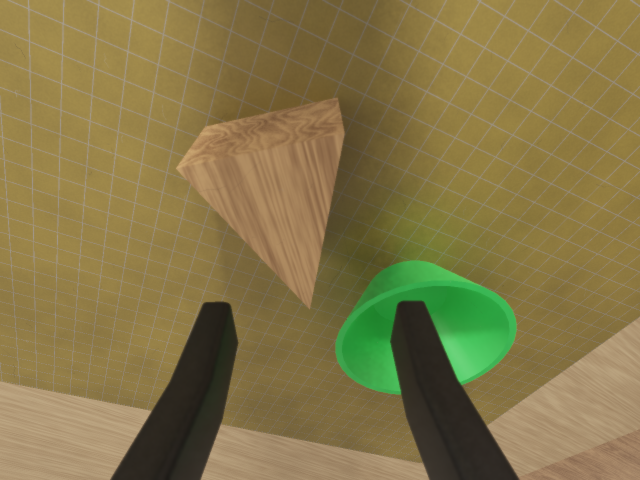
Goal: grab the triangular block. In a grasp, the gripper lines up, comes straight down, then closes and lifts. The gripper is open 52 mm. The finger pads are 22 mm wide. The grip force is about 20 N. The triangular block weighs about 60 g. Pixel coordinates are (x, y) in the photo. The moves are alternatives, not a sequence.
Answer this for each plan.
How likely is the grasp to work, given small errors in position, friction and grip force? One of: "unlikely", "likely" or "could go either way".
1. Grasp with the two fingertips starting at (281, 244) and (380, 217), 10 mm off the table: likely
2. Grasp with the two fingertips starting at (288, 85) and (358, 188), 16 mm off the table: could go either way
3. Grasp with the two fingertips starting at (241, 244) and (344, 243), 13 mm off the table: likely
